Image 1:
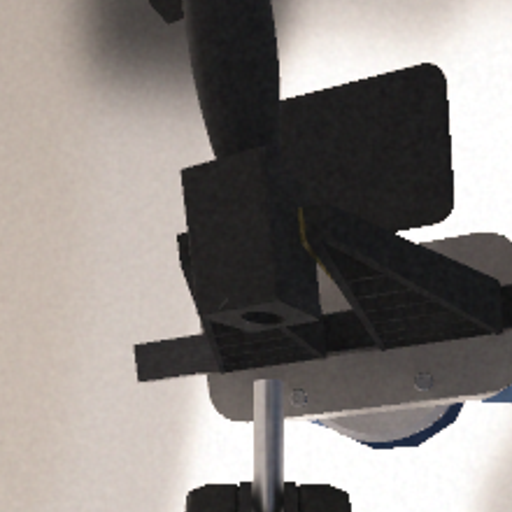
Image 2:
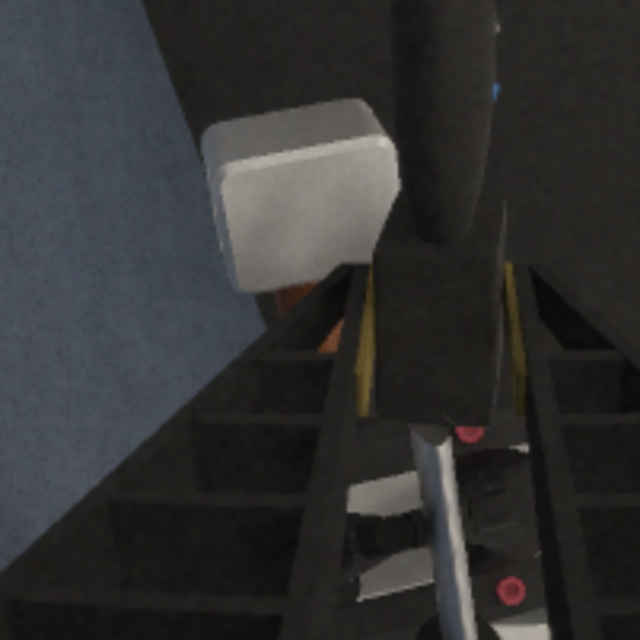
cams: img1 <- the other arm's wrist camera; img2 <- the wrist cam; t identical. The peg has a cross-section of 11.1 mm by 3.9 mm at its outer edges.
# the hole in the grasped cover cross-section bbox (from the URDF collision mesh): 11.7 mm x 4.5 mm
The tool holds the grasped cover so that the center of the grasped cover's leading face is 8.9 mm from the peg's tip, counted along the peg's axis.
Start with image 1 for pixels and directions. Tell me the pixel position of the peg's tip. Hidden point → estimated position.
(269, 382)

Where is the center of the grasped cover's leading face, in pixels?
(263, 318)

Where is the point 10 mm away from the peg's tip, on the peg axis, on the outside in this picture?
(269, 298)

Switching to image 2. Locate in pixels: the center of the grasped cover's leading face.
(443, 381)

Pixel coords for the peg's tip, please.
(428, 421)

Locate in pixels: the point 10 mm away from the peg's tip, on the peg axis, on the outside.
(416, 342)

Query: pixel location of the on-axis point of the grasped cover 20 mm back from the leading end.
(443, 197)

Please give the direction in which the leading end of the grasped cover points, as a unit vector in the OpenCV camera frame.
[0.00, 0.94, 0.33]

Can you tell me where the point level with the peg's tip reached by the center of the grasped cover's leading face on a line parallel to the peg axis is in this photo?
(453, 454)

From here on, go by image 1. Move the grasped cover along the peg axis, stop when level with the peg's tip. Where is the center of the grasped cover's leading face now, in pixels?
(263, 385)

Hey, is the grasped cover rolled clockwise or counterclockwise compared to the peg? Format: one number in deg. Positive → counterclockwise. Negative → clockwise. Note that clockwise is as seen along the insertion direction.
-21

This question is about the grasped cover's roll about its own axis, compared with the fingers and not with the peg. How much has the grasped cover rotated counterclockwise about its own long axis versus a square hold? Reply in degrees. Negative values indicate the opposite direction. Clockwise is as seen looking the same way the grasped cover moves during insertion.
-6

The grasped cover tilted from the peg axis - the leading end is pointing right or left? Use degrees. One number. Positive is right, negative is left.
7

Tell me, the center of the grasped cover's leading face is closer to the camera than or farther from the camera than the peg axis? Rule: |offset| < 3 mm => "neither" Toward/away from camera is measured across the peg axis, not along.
farther

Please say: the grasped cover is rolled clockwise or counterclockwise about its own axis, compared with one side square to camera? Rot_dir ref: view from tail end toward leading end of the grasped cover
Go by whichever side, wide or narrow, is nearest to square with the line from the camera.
clockwise

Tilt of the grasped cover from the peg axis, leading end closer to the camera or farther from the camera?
closer

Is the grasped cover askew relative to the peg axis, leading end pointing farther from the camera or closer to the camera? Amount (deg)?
2 degrees closer

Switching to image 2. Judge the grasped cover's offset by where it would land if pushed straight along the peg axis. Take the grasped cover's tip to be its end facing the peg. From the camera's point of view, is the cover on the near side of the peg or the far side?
The near side.

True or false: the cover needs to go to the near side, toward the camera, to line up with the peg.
False

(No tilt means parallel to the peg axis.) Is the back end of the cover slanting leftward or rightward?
It slants rightward.

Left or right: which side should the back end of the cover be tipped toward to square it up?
Left
